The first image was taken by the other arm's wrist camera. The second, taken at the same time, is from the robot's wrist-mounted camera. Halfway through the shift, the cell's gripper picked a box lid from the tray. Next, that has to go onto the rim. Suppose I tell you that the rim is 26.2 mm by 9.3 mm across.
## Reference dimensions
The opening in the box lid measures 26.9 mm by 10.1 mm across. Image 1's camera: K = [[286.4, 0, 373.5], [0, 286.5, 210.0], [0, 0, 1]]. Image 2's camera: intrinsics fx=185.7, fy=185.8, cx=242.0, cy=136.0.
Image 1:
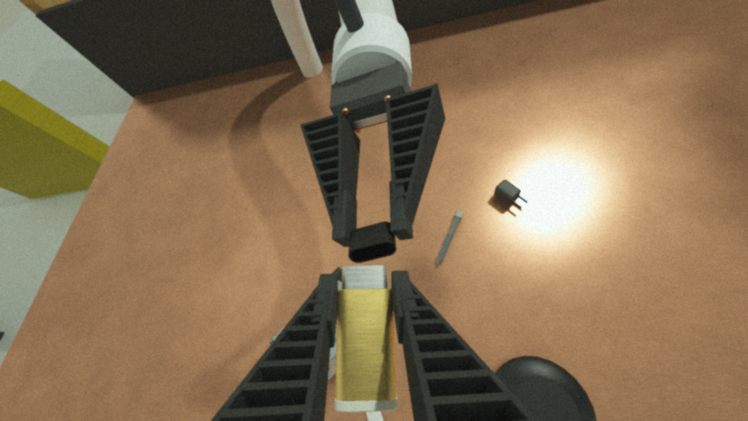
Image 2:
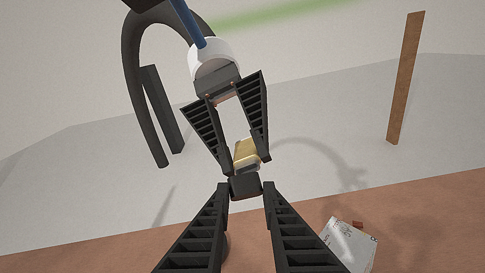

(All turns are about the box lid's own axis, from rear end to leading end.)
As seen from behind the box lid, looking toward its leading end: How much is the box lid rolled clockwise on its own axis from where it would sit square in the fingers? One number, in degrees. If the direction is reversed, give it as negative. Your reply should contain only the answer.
-1
